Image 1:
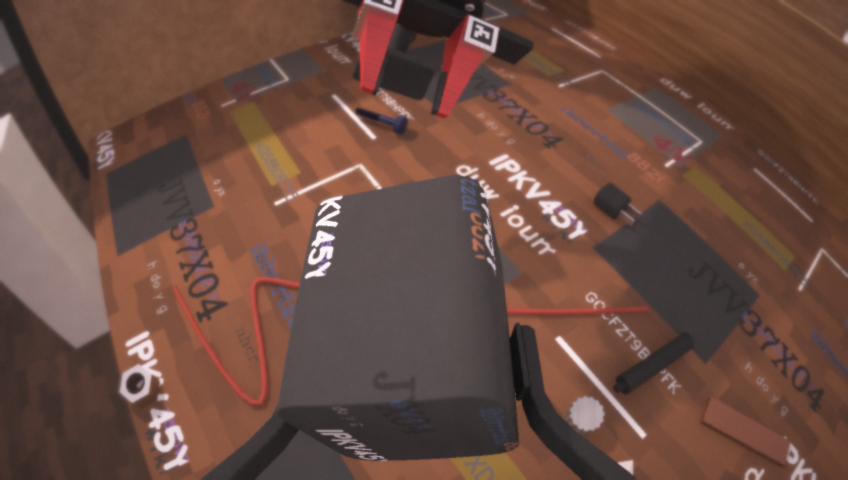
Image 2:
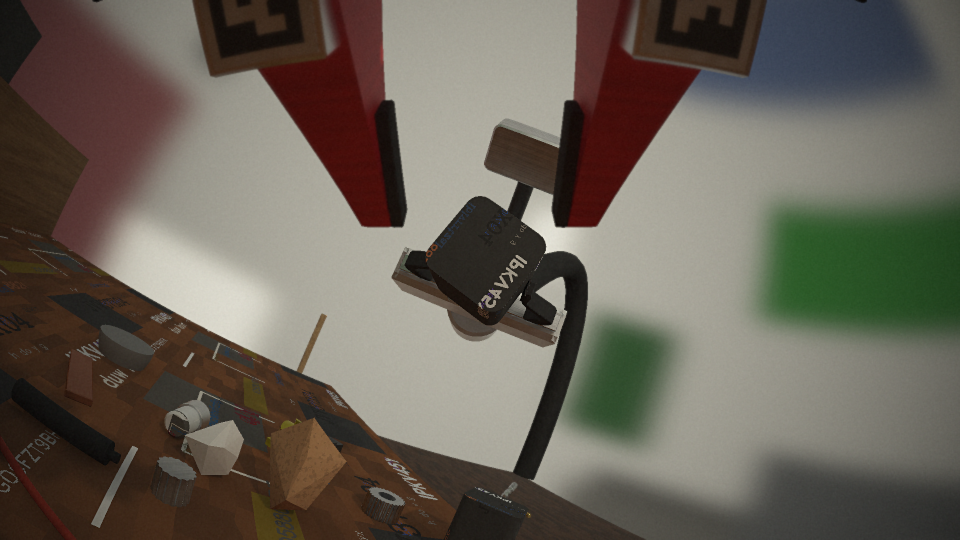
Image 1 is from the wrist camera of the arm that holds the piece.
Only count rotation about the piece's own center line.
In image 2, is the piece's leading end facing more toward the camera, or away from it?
toward
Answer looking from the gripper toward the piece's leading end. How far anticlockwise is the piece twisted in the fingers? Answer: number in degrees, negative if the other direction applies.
16
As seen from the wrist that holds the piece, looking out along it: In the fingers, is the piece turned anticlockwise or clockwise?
anticlockwise
